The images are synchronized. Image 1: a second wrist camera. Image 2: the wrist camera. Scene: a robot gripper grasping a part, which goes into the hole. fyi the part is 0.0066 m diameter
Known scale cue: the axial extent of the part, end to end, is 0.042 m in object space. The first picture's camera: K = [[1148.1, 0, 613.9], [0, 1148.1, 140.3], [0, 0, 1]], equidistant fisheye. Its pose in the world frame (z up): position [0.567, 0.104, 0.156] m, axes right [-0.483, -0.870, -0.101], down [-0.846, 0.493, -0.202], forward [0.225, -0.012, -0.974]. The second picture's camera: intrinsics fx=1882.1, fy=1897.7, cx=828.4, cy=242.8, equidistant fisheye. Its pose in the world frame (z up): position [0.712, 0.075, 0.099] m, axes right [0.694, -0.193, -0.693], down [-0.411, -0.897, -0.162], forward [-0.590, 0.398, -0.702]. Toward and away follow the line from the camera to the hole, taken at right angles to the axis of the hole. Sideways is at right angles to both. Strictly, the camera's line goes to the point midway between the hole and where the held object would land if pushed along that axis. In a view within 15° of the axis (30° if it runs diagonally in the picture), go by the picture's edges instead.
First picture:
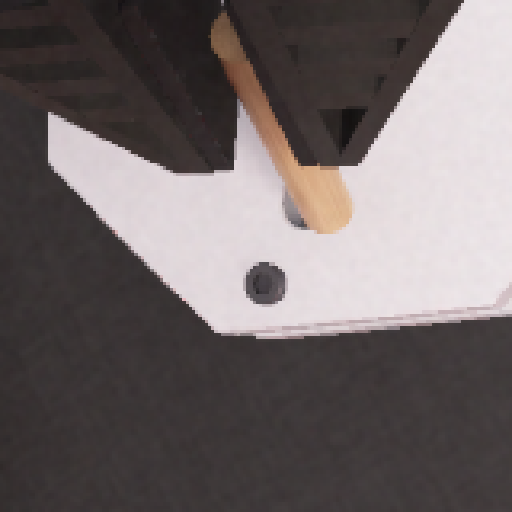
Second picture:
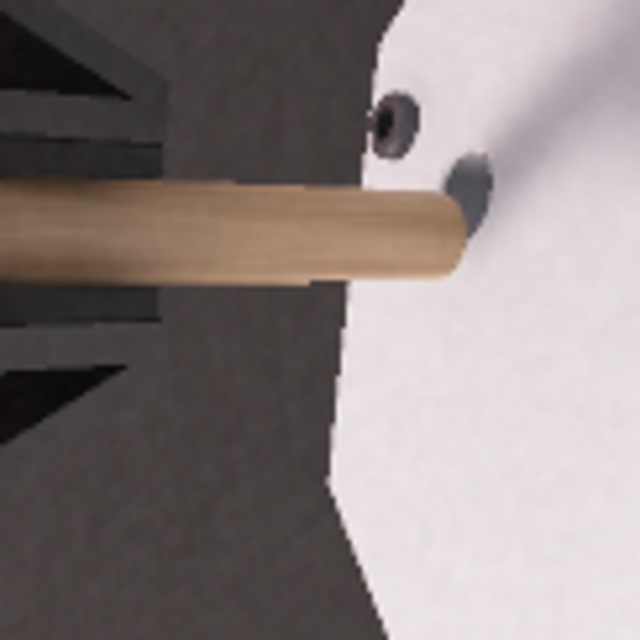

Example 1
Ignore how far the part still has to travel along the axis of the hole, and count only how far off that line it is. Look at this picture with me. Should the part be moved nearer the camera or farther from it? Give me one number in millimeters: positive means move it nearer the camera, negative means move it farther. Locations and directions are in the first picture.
-3.6 mm

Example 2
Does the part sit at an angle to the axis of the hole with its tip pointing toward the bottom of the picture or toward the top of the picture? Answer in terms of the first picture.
Down

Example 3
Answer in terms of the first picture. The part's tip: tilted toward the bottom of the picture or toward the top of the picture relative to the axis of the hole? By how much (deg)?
16 degrees down
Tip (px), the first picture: (327, 209)
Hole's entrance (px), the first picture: (306, 201)
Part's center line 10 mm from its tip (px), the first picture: (311, 176)
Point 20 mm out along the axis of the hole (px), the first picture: (242, 173)
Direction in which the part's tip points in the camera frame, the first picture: [-0.04, 0.44, 0.90]
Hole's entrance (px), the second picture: (462, 194)
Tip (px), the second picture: (434, 235)
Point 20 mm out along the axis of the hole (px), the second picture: (232, 143)
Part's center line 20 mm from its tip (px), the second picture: (237, 233)
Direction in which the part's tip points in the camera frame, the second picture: [0.51, 0.00, 0.86]
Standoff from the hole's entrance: 1.1 mm
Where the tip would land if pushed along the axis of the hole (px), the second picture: (446, 237)
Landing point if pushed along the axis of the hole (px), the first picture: (330, 210)

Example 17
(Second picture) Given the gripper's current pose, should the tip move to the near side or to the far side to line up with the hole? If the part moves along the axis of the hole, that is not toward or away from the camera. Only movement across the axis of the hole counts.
Near side

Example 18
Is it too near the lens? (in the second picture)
No

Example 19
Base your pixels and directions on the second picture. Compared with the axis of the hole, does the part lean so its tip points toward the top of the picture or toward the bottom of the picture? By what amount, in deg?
7 degrees up

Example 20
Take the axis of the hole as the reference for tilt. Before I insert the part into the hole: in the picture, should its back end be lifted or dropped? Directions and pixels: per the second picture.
Lifted
